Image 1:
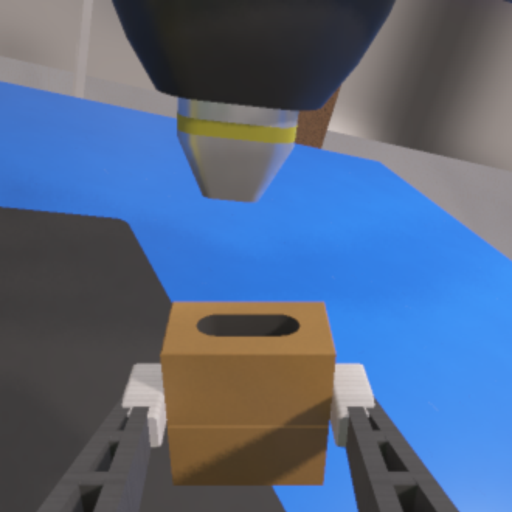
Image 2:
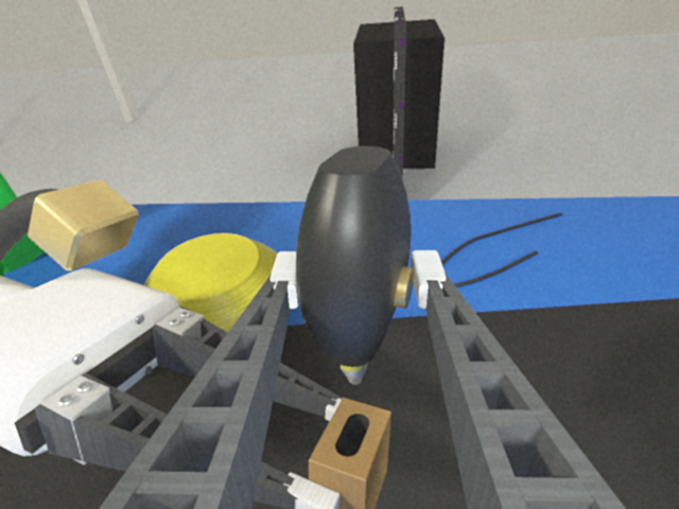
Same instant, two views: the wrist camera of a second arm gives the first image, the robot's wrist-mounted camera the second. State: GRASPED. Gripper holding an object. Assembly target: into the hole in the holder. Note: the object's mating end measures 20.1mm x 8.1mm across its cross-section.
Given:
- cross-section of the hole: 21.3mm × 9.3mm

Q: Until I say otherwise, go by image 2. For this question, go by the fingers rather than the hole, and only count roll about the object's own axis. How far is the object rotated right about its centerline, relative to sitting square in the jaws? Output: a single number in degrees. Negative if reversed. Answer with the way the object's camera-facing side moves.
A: -19
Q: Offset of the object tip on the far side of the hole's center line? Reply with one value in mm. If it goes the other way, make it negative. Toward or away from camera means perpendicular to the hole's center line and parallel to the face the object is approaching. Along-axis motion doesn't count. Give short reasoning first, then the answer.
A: Image 2: tip at (358, 374), hole at (352, 433)
Image 1: tip at (230, 197), hole at (248, 324)
Let g be the gap along the axis, d the offset away from image 2's camera, and s the offset to the right in image 2
s ≈ 1.1 mm
In image 2 it looks 20.0 mm out along the axis: 0.67 g + 0.74 d = 20.0
In image 1 it looks 23.0 mm out along the axis: 0.87 g - 0.15 d + 0.47 s = 23.0
Solving: g = 26.4 mm, d = 3.1 mm
Answer: 3.1
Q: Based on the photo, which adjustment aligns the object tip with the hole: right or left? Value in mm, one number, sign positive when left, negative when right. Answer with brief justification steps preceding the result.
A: Tip at (358, 374), hole at (352, 433)
Gap along the axis ≈ 26.4 mm
Pushed straight in, it lands at (356, 427)
Its miss has a component of 3.0 px right
Scale that way ≈ 2.59 px/mm
Offset = 3.0 / 2.59 = 1.2 mm
Answer: 1.2
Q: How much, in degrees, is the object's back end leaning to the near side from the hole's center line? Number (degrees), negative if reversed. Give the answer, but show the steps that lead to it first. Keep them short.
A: If it were straight, the object would be seen about 50° from end-on
It's seen about 44° from end-on
Its back end leans 50 - 44 = 6° to the near side, so its tip points to the far side
Answer: 6
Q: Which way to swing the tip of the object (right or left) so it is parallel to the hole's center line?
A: Left
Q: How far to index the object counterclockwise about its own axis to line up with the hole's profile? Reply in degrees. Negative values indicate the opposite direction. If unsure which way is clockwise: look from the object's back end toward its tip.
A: -1
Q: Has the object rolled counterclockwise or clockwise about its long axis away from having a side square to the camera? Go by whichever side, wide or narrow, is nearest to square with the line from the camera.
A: Clockwise
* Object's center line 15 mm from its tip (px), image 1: (238, 108)
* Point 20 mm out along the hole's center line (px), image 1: (248, 231)
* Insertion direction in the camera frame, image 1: [0.00, 0.83, 0.56]
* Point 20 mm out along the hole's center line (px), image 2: (354, 393)
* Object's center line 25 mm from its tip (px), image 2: (357, 319)
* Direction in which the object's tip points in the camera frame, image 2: [0.03, 0.87, 0.49]
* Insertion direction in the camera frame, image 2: [-0.01, 0.91, 0.40]
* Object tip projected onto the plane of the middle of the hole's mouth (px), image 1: (232, 324)
